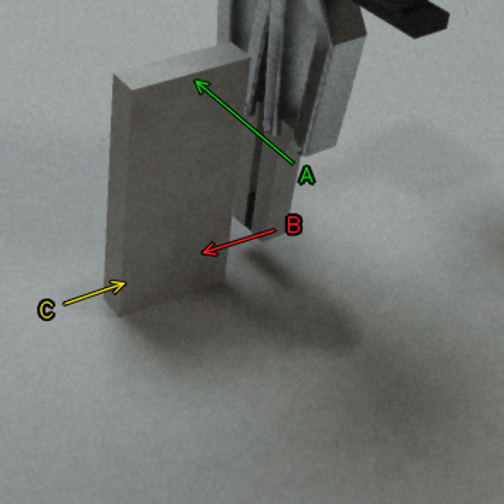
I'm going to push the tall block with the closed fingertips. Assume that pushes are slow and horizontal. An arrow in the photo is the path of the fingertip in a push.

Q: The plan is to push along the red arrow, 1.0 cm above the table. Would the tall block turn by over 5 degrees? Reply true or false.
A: false
